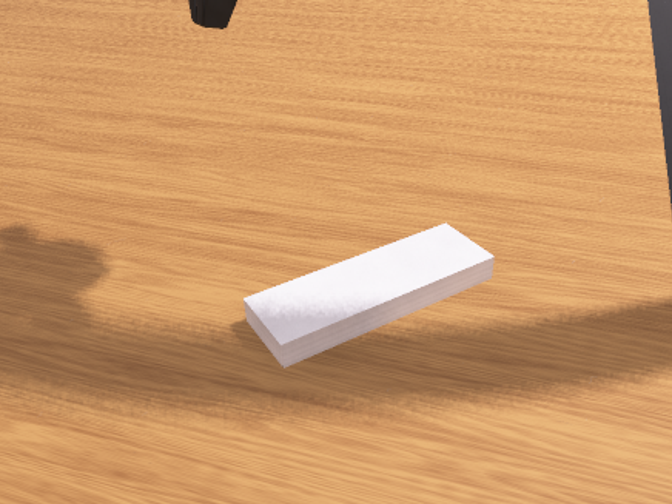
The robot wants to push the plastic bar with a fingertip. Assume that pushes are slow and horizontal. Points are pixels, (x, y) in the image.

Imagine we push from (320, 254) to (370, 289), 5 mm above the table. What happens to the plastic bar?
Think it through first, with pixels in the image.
In the image, it goes mostly right.
The center of mass is at (373, 287).
The push's line passes through the center of mass.
Pushing right, through the center of mass, slides it with almost no turn.
Answer: It slides along with almost no turn.
